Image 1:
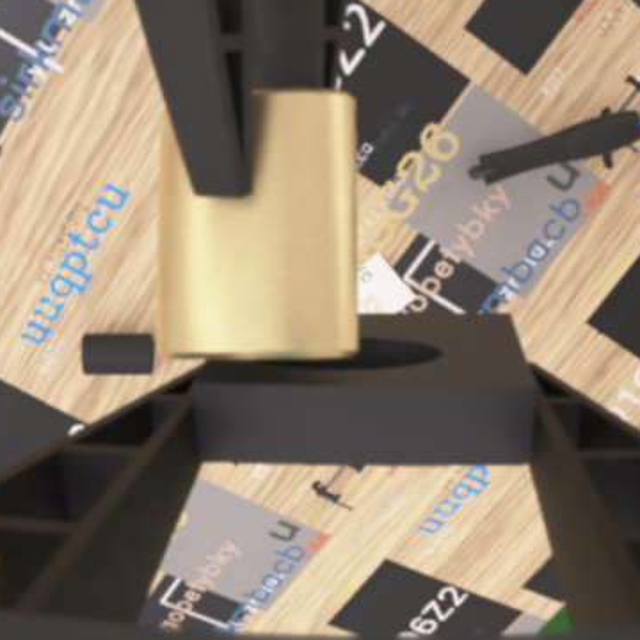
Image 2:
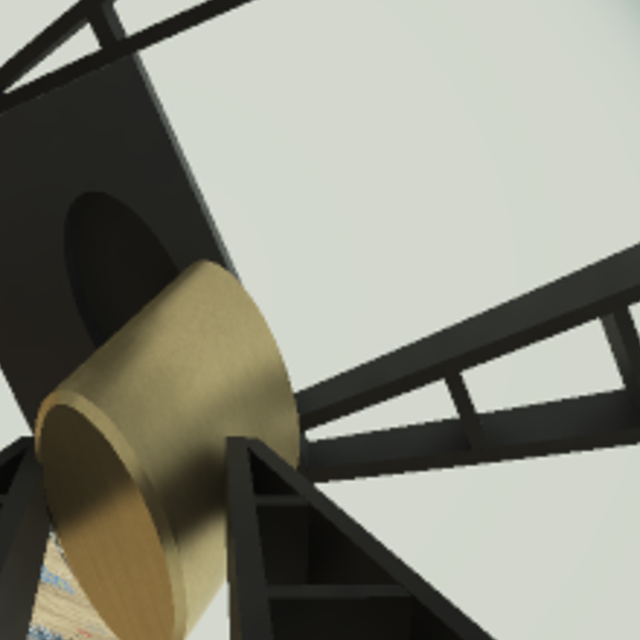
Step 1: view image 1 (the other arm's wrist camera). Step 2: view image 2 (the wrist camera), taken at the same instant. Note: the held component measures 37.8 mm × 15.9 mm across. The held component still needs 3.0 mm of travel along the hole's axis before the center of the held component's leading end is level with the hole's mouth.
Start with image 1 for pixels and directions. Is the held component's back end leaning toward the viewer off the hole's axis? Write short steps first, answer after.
If it were straight, the held component would be seen about 67° from end-on
It's seen about 90° from end-on
Its back end leans 90 - 67 = 23° away from the viewer, so its leading end points toward the viewer
Answer: No

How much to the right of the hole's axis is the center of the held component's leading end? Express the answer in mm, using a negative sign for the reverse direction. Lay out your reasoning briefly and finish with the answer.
Leading end at (255,358), hole at (342,352)
Gap along the axis ≈ 3.0 mm
Pushed straight in, it lands at (256,374)
Its miss has a component of 86.9 px to the left
Scale that way ≈ 5.41 px/mm
Offset = 86.9 / 5.41 = 16.1 mm
Answer: -16.1

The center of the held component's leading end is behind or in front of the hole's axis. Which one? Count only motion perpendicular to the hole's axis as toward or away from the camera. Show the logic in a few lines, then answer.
Image 1: leading end at (255,358), hole at (342,352)
Image 2: leading end at (241,377), hole at (136,310)
Let g be the gap along the axis, d the offset away from image 1's camera, and s the offset to the right in image 1
s ≈ -16.1 mm
In image 1 it looks -0.7 mm out along the axis: 0.92 g + 0.38 d + 0.02 s = -0.7
In image 2 it looks 17.4 mm across the axis (right is positive): -0.68 d - 0.73 s = 17.4
Solving: g = 3.0 mm, d = -8.3 mm
Answer: In front

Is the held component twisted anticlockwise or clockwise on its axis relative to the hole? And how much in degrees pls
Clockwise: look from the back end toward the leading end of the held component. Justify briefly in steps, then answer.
Across its leading end, its midline runs from (166,359) to (349,357)
Matched to the hole, that would run from (162,359) to (351,357)
So it's rolled about 7° clockwise
Answer: Clockwise, 7°

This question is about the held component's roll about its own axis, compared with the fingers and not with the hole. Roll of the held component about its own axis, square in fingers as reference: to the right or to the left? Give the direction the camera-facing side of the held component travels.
Right
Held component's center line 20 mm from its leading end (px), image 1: (254,247)
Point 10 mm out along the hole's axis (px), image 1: (341,303)
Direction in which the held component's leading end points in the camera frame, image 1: [0.02, 1.00, -0.09]
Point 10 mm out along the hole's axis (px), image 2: (132,324)
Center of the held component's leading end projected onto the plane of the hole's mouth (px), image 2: (240,372)

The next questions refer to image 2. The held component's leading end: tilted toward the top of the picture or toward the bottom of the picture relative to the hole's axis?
Up

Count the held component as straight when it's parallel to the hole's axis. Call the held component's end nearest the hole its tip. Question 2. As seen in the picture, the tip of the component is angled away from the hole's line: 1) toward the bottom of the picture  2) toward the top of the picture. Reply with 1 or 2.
2
